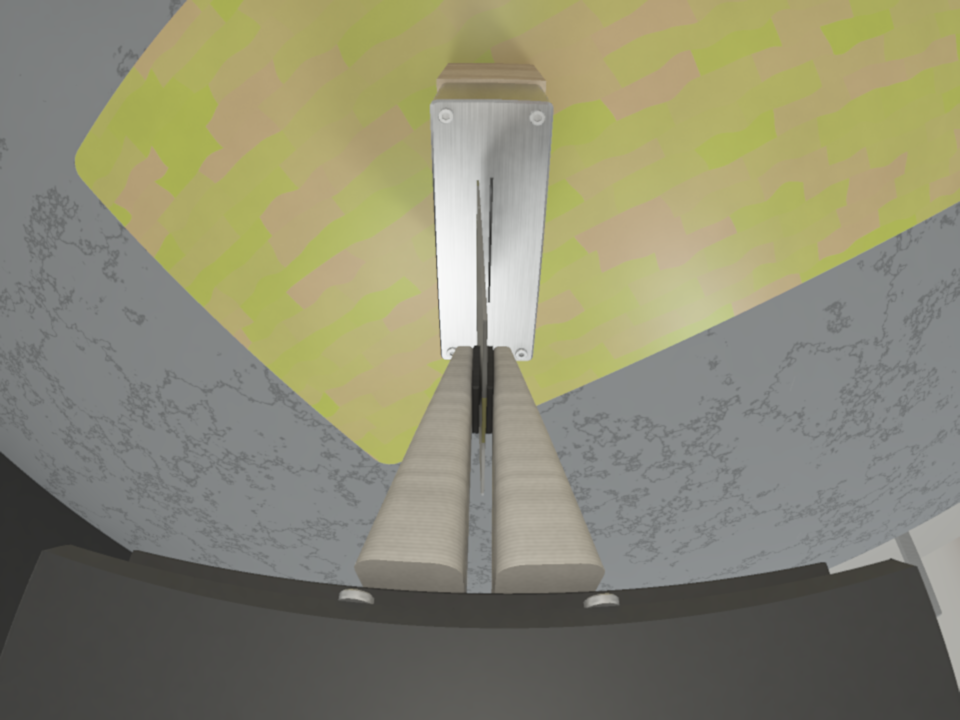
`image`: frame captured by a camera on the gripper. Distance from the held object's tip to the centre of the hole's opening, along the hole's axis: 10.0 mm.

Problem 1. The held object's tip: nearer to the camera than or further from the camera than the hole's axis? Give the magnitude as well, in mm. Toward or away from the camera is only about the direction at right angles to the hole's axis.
2.2 mm nearer

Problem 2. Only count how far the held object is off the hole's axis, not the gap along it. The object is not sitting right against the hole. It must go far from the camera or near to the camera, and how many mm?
Far from the camera, by 2.2 mm.

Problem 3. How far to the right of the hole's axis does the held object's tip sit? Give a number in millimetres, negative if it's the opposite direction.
-4.7

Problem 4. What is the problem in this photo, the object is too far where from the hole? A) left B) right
A

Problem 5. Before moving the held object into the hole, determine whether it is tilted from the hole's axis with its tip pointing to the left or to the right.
left

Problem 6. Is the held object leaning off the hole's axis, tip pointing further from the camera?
yes
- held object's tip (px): (477, 251)
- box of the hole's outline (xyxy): [487, 180, 493, 300]
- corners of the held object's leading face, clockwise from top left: (476, 183), (479, 183), (478, 310), (475, 310)
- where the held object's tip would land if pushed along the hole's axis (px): (477, 238)
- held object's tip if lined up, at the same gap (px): (490, 256)
